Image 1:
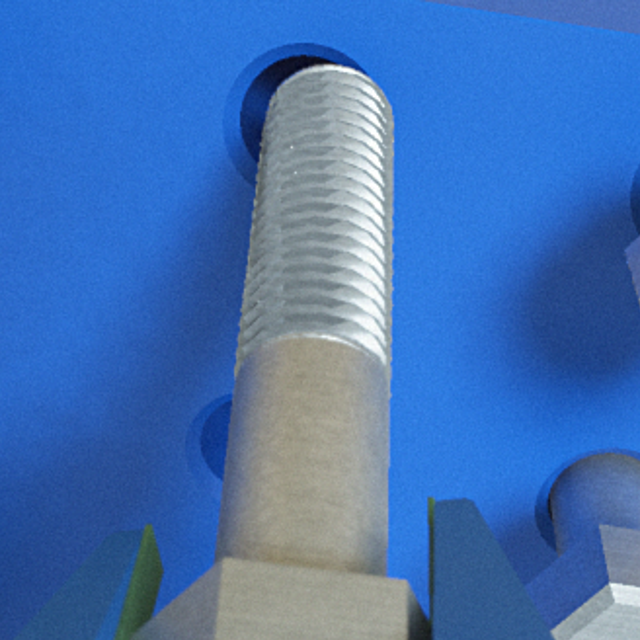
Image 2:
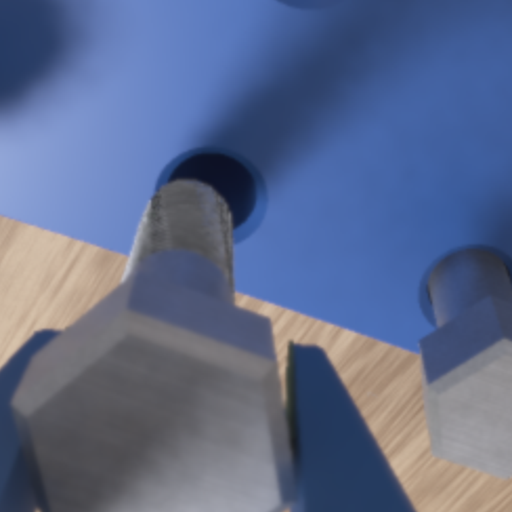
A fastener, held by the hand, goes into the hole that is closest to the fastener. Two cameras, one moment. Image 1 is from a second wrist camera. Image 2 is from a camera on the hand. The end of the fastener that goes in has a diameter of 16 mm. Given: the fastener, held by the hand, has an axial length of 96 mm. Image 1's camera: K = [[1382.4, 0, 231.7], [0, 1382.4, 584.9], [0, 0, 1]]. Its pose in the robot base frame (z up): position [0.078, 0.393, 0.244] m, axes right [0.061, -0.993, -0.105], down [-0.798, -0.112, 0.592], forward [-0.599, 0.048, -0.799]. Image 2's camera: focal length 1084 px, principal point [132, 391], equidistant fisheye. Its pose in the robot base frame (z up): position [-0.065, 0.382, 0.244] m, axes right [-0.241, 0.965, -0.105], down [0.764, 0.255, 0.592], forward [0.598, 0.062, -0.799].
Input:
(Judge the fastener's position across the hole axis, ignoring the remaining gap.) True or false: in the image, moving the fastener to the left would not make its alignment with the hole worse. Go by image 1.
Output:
True
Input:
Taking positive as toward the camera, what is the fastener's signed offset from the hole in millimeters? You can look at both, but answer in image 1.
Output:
+3.2 mm
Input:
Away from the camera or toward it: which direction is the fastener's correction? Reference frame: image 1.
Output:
Away from the camera.
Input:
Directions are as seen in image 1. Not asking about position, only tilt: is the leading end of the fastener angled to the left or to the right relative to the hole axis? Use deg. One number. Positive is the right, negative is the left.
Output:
-3
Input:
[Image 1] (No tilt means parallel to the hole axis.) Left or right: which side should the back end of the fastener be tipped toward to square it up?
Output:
Left
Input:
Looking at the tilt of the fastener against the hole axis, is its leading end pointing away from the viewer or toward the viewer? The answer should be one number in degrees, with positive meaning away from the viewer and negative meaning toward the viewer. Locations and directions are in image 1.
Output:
-14
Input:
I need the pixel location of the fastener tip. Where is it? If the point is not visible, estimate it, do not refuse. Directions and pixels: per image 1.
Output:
[328, 120]
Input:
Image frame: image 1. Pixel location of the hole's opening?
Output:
[303, 126]
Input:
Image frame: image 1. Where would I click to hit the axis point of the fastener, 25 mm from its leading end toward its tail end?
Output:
[320, 248]
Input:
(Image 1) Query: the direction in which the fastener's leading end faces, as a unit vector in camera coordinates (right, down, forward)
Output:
[0.08, -0.77, 0.63]
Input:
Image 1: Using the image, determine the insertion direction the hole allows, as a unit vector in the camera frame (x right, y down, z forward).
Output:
[0.11, -0.59, 0.80]
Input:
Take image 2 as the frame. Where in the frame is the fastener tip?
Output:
[187, 222]
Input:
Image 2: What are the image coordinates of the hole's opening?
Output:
[210, 198]
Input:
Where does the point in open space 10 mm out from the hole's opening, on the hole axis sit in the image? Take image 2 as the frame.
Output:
[208, 224]
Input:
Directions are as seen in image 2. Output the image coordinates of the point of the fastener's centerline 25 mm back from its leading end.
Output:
[182, 260]
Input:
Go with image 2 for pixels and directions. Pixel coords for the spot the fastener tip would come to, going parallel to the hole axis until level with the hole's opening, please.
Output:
[189, 208]
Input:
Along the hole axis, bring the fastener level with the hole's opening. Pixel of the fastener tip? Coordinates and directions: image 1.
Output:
[331, 105]
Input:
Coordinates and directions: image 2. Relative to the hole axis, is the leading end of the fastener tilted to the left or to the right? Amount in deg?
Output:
0°
